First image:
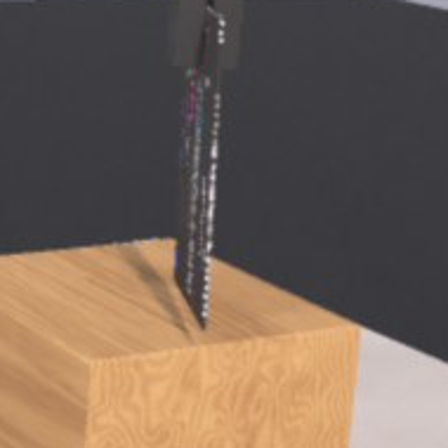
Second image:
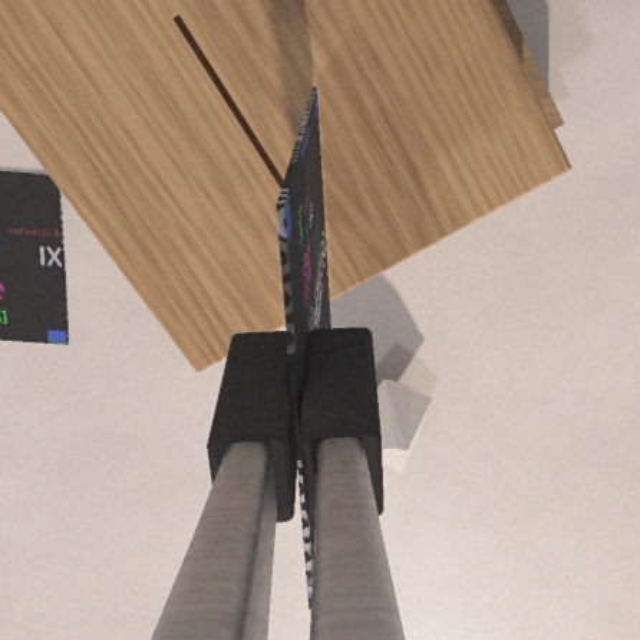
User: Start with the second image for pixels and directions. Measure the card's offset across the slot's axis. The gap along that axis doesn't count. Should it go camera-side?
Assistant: Yes.
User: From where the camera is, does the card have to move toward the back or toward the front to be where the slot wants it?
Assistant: front
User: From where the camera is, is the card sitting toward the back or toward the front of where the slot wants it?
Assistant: back
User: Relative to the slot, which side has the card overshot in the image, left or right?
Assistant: Right
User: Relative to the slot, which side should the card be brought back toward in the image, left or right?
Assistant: Left
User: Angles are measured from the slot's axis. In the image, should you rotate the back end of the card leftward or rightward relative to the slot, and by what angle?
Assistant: Rightward, 2°
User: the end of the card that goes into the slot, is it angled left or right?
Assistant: right
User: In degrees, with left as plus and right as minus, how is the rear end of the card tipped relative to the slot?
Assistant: +2°
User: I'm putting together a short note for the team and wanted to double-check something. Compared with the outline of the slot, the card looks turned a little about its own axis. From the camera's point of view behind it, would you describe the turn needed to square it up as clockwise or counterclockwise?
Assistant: Counterclockwise
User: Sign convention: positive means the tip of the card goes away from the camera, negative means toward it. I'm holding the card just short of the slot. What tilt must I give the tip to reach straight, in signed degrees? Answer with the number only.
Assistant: -2
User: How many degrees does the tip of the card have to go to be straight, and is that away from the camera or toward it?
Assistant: 2°, toward the camera
